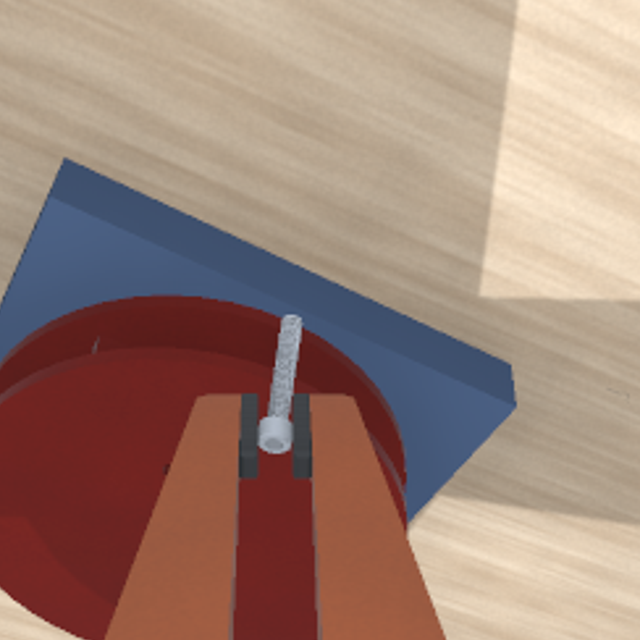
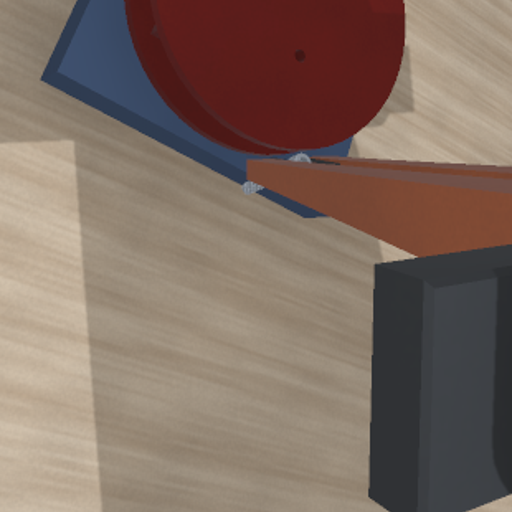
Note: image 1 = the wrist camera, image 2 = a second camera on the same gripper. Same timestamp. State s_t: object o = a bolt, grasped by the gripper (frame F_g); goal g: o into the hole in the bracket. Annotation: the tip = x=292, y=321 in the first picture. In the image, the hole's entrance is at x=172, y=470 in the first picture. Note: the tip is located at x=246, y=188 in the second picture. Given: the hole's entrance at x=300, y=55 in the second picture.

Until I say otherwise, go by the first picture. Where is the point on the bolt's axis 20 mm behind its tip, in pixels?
x=275, y=435
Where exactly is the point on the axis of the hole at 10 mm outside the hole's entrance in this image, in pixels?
x=164, y=516
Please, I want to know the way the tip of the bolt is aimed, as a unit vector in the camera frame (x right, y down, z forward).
[0.12, -0.82, 0.56]
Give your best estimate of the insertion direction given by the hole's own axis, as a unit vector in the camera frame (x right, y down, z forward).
[0.06, -0.70, 0.71]
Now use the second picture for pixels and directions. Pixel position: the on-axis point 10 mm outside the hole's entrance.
x=324, y=47
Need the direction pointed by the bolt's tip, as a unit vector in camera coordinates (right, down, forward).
[-0.62, 0.32, 0.72]
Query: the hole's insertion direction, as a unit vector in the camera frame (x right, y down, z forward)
[-0.60, 0.13, 0.79]
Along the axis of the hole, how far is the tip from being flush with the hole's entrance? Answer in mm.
0.4 mm
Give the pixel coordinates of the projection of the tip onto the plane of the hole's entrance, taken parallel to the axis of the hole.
x=245, y=188
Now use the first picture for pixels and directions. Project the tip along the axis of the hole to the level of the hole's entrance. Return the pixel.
x=292, y=319
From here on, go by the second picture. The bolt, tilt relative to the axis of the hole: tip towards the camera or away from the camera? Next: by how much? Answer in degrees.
Hard to tell from this view: somewhere between 29.0° towards and 0.0°. I'd look again from closer, or from another side.
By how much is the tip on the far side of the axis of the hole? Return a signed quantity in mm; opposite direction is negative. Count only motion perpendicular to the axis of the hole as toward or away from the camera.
-24.7
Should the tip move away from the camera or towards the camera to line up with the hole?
away
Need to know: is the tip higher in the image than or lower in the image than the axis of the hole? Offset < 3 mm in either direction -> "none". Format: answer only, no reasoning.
lower
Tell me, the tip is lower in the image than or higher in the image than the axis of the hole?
lower
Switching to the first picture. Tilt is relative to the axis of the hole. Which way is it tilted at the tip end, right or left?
right
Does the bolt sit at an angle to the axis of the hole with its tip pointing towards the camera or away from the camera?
towards
